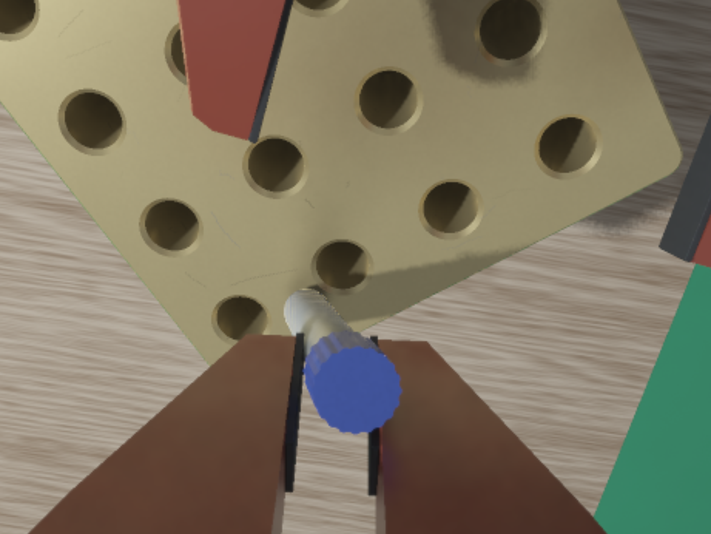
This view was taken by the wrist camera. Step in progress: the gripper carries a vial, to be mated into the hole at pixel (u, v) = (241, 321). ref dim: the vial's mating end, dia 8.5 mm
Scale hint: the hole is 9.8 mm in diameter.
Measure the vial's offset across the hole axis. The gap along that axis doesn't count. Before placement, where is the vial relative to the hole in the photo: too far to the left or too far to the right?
It's too far to the right.

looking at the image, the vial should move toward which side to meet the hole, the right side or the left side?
the left side

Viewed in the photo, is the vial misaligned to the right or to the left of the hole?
Right

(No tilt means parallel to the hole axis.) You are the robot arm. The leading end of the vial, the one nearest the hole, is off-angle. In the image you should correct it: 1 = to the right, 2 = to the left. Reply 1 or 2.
1

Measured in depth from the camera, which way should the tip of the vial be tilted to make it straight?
Toward the camera

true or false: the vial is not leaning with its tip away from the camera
false

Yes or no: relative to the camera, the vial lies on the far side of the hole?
No

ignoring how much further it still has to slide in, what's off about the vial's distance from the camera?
it's too close
